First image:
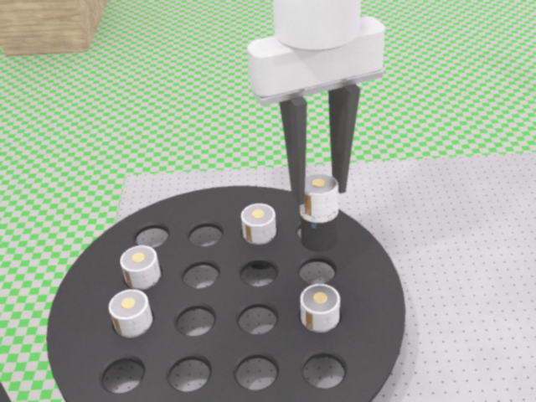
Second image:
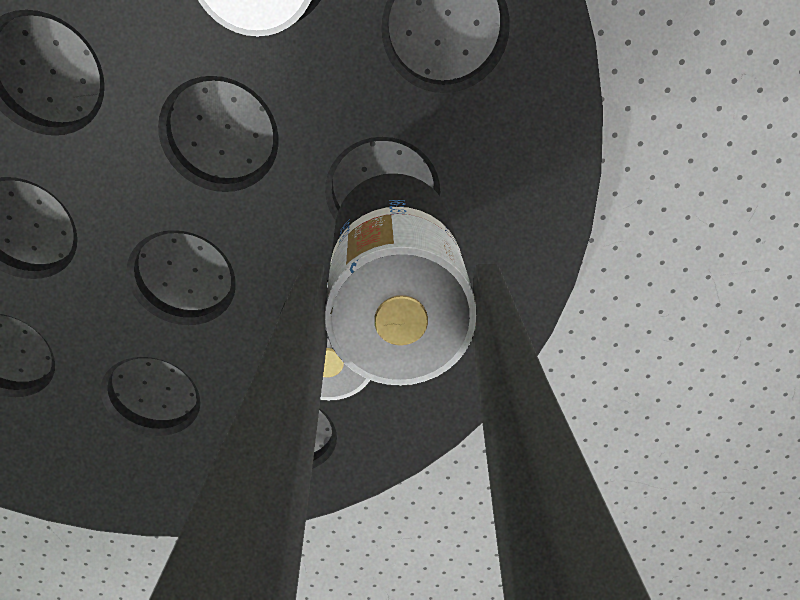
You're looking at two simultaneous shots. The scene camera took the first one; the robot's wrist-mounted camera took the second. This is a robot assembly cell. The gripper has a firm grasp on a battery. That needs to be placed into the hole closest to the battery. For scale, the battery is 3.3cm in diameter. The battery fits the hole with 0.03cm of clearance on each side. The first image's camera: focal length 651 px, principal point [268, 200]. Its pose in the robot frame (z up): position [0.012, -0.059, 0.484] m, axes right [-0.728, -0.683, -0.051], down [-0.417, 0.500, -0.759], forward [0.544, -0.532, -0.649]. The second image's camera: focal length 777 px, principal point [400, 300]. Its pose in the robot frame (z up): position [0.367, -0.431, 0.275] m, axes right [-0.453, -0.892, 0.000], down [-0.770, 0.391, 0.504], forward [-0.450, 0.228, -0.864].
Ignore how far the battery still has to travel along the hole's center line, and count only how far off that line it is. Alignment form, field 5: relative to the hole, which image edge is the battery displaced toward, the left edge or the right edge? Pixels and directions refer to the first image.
Right edge
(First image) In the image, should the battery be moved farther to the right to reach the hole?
No
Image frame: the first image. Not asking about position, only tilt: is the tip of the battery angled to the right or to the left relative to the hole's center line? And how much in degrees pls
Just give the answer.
right, 1 deg
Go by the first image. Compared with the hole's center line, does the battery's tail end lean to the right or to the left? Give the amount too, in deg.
left, 1 deg
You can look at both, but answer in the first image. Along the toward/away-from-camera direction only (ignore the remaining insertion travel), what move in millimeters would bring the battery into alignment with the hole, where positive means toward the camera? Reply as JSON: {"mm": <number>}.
{"mm": 4}
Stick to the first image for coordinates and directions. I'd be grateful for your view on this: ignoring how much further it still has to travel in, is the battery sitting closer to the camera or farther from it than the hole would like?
farther
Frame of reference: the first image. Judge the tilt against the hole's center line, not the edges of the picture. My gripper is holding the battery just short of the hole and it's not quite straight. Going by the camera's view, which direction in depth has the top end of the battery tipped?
Away from the camera
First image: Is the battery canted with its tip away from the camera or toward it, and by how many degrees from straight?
Tip toward the camera, 7°
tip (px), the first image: [319, 240]
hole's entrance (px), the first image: [316, 269]
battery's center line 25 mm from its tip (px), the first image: [319, 218]
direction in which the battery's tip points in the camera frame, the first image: [0.05, 0.83, 0.55]
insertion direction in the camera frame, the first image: [0.05, 0.76, 0.65]
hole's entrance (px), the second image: [382, 192]
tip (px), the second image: [392, 229]
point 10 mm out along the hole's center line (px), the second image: [382, 204]
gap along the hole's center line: 34 mm
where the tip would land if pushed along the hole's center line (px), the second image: [393, 185]
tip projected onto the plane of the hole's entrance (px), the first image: [319, 266]
